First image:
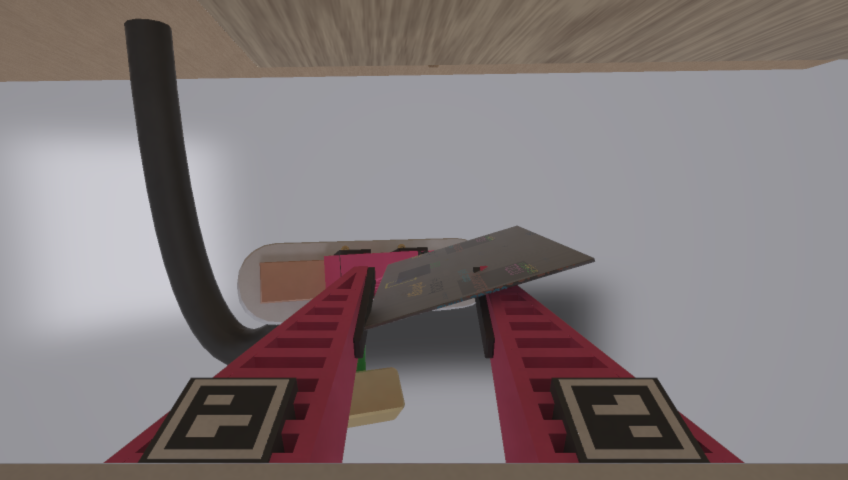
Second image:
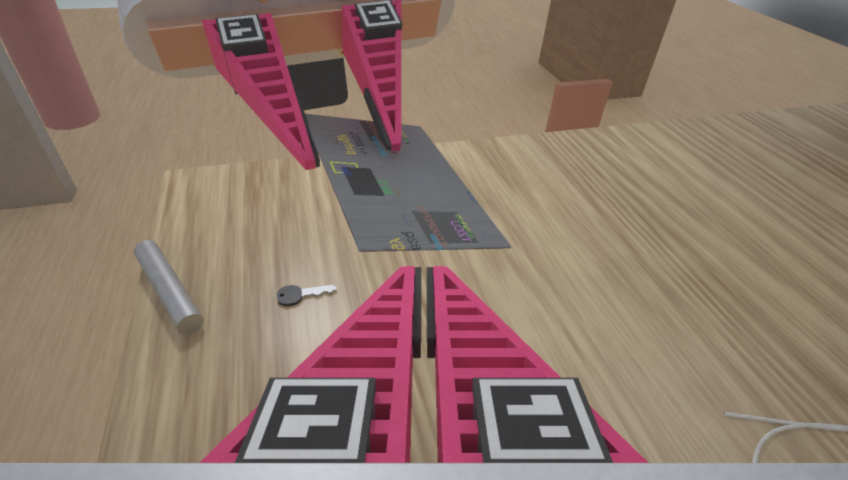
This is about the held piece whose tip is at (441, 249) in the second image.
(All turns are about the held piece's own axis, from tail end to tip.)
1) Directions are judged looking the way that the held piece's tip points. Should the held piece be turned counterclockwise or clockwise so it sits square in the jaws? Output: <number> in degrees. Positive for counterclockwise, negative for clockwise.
-17

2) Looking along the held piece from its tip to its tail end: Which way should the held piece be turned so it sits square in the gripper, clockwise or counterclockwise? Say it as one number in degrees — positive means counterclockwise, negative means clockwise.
17
